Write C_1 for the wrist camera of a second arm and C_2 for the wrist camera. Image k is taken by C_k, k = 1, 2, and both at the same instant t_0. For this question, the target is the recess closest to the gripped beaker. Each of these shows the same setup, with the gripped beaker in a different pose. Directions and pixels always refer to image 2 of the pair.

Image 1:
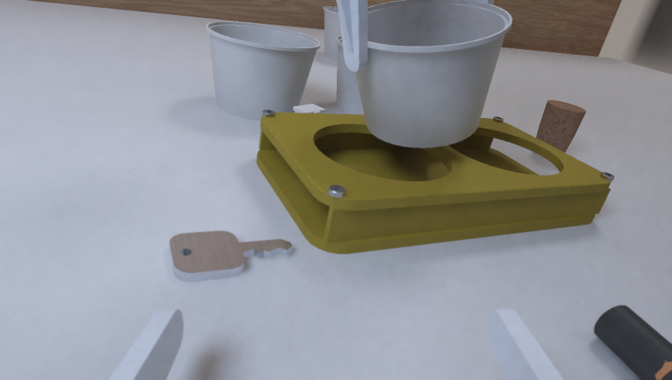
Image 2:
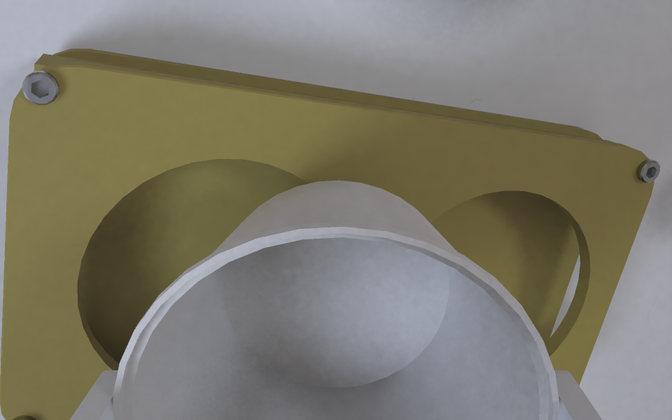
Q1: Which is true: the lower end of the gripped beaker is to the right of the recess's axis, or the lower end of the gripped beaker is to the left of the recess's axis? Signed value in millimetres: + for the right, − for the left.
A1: 23.9
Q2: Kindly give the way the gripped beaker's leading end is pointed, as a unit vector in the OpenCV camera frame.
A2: [0.00, -0.35, 0.94]

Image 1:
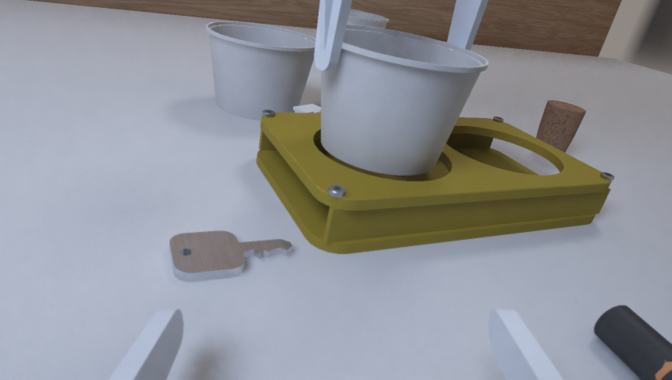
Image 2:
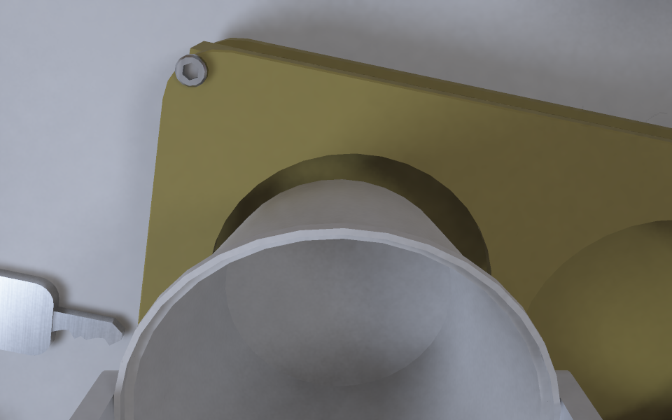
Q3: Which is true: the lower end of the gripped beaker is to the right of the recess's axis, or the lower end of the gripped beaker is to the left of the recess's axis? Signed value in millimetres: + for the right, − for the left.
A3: -2.7
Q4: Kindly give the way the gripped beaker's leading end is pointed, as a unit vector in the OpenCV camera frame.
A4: [0.01, -0.36, 0.93]

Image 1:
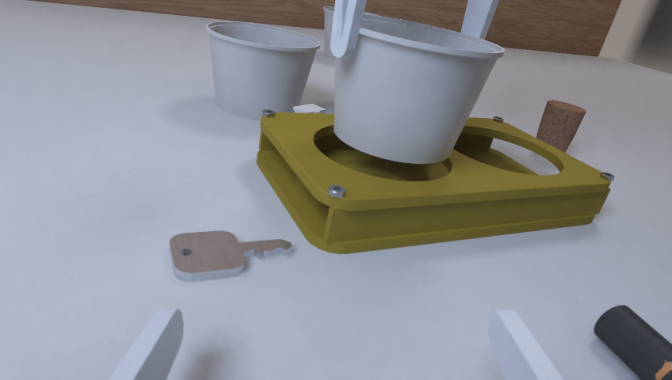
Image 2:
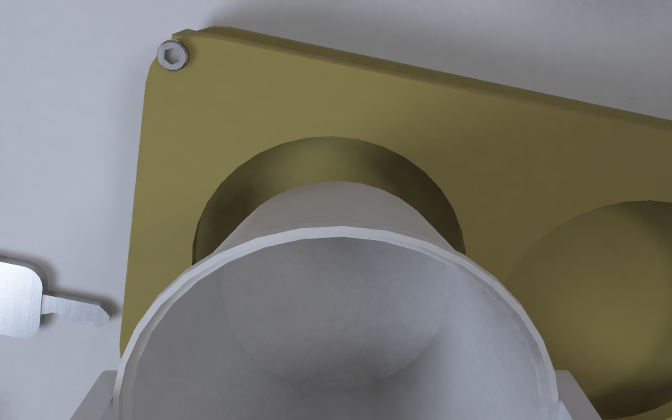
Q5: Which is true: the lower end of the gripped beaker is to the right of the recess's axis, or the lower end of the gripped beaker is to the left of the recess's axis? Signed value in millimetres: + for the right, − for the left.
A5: 1.6
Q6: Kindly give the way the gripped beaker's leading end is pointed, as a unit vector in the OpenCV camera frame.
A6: [0.00, -0.35, 0.94]

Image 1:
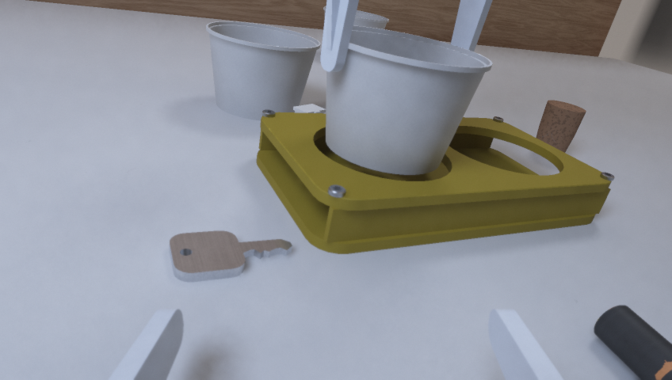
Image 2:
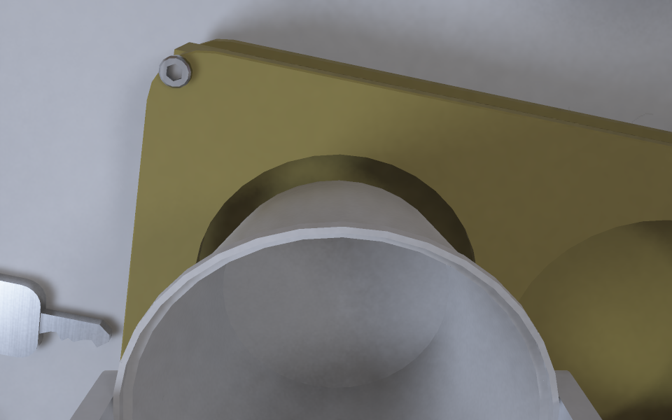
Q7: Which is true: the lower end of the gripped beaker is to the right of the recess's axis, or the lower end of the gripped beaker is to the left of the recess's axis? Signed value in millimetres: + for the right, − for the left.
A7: 0.0
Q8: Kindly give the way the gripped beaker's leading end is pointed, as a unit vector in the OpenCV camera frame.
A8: [0.00, -0.35, 0.94]
